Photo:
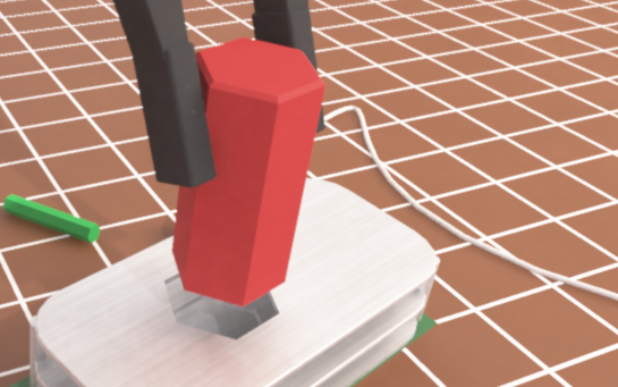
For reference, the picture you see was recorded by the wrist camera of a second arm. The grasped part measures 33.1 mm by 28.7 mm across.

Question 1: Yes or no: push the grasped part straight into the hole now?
Yes. It's lined up and straight, so push it straight in.
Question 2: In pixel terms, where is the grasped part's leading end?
[227, 269]
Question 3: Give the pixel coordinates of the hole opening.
[221, 296]
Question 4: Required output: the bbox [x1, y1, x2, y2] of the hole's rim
[165, 260, 277, 337]
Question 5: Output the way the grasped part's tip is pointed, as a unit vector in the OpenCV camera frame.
[-0.11, 0.83, 0.54]
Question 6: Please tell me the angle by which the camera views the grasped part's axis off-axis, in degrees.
50.5
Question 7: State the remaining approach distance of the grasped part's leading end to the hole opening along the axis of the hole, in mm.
10.7 mm
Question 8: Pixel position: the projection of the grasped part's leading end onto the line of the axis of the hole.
[225, 268]
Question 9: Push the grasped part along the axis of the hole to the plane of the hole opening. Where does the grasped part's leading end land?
[222, 298]
